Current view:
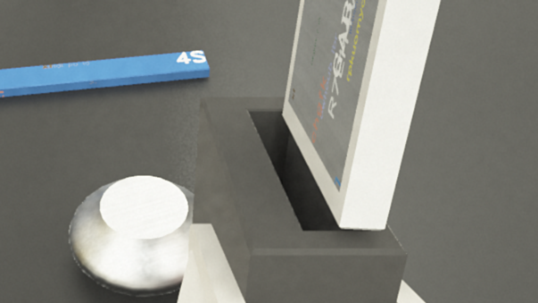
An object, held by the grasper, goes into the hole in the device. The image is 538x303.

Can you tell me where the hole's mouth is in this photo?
(297,159)
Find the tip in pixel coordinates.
(324,165)
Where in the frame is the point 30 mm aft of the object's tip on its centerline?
(355,7)
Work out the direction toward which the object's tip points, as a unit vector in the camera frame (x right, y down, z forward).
[-0.04, 0.87, 0.49]
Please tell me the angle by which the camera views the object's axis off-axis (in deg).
69 deg
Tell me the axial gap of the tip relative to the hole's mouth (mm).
2 mm
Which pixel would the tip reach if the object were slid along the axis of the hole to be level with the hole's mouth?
(323,173)
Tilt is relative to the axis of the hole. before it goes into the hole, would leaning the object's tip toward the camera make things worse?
yes
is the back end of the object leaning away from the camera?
yes
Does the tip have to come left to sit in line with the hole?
yes
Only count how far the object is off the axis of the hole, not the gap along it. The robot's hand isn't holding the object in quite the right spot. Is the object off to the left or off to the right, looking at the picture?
It's off to the right.
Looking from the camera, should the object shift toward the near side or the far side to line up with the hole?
Far side
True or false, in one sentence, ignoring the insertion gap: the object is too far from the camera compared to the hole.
False, it is not too far from the camera.
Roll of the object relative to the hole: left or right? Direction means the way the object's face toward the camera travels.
left
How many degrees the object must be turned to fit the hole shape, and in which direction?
2° counterclockwise
